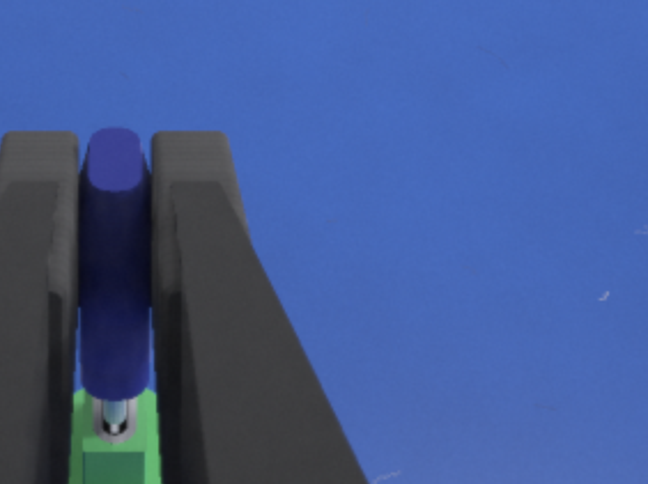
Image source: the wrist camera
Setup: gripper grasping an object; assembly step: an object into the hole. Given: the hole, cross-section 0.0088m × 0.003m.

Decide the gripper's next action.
It's lined up and straight, so slide it straight in.
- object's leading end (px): [114, 395]
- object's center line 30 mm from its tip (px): [114, 203]
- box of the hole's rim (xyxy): [101, 372, 127, 435]
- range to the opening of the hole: 17.1 cm
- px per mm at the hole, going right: 8.6
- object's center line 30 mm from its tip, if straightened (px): [114, 203]
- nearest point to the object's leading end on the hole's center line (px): [114, 395]
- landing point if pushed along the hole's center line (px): [114, 403]
